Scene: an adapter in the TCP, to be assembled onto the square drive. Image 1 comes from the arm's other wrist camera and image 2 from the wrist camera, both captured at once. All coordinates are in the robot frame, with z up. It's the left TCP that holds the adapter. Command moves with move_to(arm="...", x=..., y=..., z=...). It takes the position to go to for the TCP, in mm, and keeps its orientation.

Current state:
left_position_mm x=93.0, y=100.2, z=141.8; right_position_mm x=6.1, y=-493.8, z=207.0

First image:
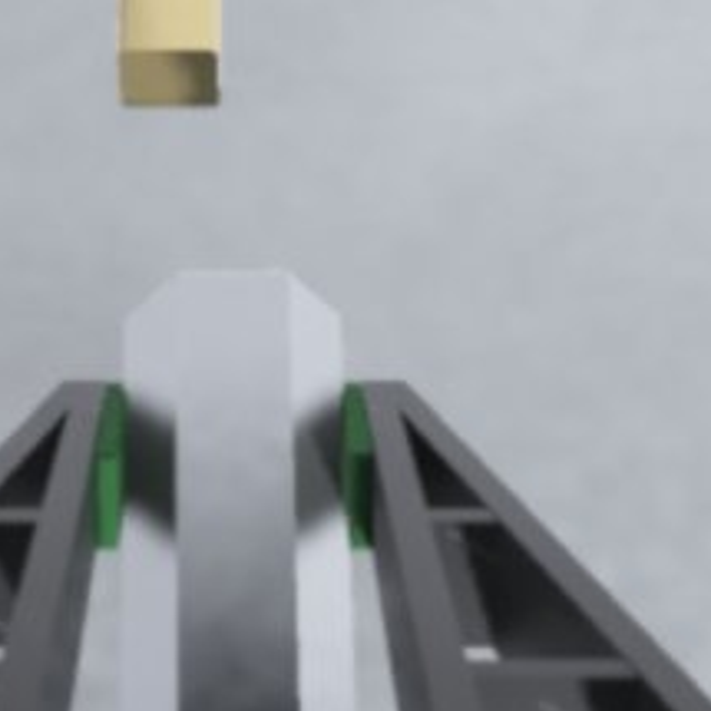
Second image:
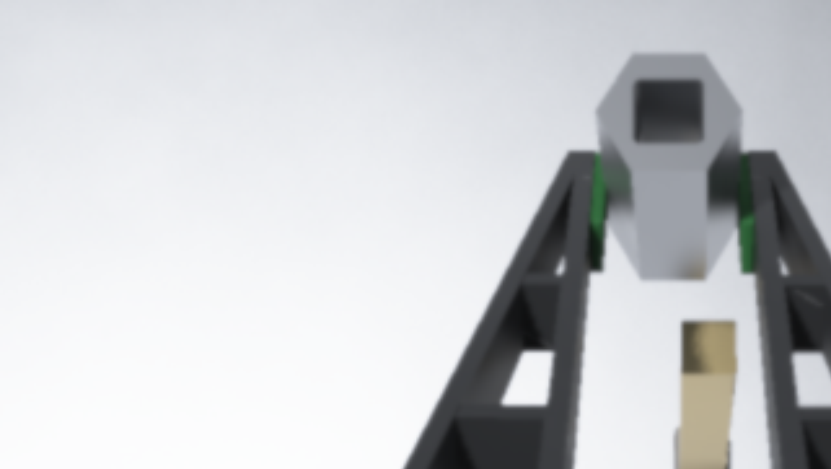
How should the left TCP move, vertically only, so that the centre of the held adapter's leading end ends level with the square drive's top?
move_to(arm="left", x=93.0, y=100.2, z=130.3)
